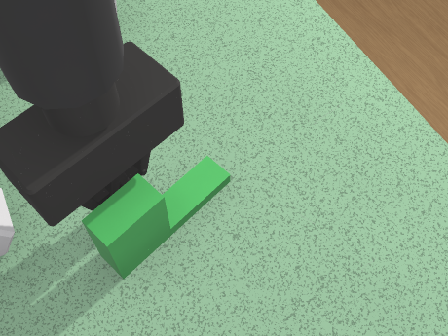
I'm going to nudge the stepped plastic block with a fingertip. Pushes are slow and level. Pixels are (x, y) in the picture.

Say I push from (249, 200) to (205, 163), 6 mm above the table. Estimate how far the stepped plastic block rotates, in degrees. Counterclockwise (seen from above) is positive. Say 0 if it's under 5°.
23
